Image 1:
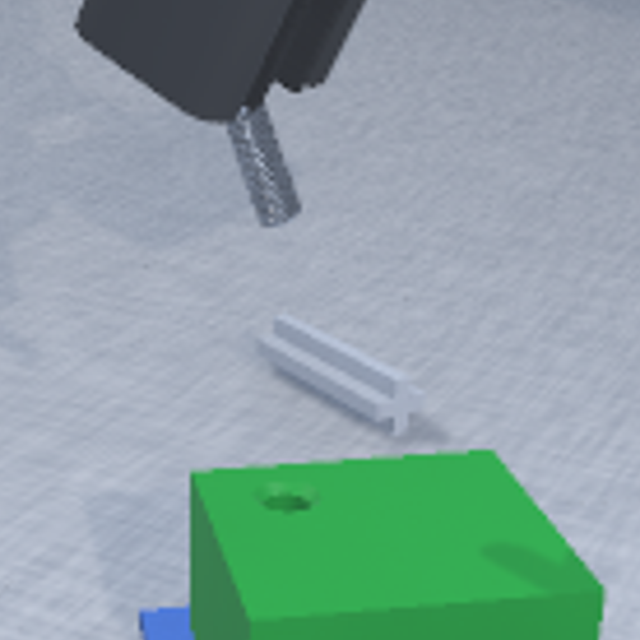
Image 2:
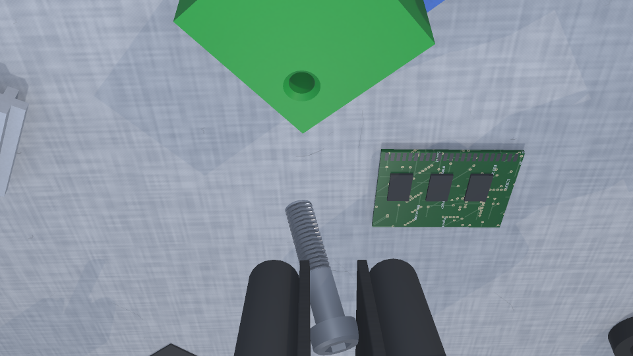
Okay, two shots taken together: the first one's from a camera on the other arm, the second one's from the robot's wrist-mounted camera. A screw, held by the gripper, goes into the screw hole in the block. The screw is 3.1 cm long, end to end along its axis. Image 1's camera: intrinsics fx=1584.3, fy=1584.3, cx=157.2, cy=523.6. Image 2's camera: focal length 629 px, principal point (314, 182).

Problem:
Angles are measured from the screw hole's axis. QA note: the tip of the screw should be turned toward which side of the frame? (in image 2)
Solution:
Right

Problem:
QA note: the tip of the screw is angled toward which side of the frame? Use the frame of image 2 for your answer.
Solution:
Left

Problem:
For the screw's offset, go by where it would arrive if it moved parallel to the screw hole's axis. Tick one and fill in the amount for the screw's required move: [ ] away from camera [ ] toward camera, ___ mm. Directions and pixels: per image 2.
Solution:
Toward camera, 2.6 mm

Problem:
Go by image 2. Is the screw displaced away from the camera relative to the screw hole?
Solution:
Yes

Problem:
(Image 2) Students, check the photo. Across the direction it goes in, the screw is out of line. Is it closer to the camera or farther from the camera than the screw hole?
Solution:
Farther

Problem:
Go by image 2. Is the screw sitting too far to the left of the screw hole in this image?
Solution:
Yes

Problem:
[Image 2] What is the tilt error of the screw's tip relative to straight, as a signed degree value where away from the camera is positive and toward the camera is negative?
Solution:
-15°

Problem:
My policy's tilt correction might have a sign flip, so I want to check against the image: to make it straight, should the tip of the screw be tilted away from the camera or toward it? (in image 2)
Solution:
The tip should be tilted away from the camera.
